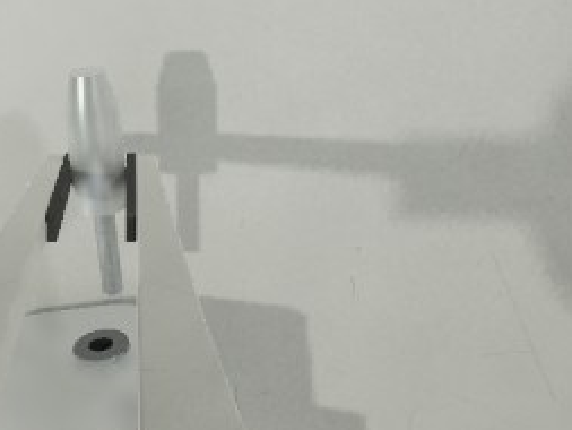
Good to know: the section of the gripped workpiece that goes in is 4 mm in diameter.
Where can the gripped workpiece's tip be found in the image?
[113, 291]
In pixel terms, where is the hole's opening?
[101, 344]
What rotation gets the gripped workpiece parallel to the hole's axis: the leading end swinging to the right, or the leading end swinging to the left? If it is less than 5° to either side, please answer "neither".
neither
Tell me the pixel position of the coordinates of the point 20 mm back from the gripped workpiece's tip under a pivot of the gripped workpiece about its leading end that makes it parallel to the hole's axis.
[98, 190]
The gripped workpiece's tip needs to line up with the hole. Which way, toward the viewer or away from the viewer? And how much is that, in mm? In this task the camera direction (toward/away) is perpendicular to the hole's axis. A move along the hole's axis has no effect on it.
0.4 mm away
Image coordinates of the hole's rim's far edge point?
[100, 338]
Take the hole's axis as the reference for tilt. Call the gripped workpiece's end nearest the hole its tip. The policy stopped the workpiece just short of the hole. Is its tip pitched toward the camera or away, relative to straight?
Its tip is pitched away from the camera.
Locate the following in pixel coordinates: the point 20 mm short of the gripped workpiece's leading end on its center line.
[101, 193]
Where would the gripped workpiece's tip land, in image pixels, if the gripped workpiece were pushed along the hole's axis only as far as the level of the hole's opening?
[120, 342]
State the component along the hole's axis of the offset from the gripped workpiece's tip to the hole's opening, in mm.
10.5
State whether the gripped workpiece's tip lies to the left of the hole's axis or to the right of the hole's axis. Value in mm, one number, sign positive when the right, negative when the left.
+3.8
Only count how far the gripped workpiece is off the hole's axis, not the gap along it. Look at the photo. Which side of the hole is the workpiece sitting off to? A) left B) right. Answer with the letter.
B
